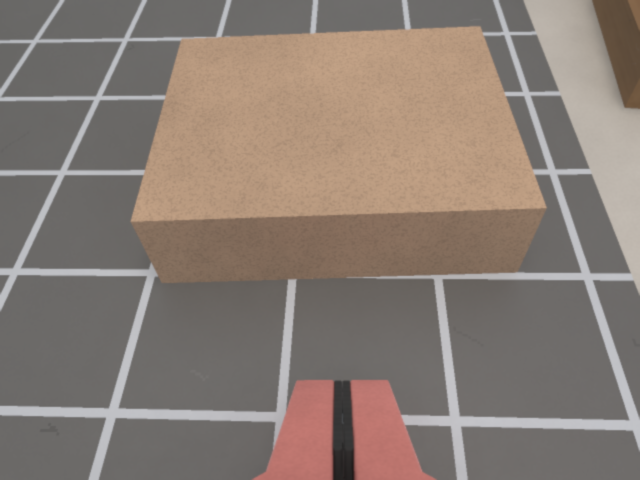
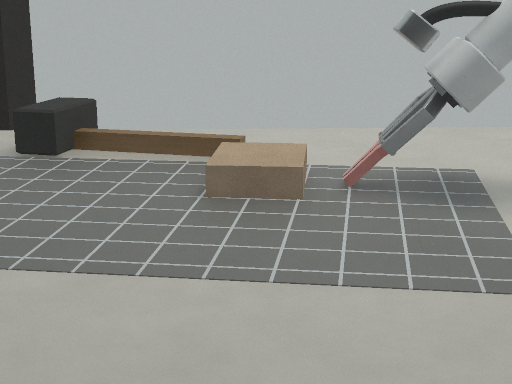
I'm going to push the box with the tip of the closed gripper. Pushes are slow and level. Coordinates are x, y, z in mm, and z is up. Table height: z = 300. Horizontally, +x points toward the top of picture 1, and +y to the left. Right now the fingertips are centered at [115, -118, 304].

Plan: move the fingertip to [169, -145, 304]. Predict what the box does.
It slides, and turns counterclockwise by about 10° (seen from above).
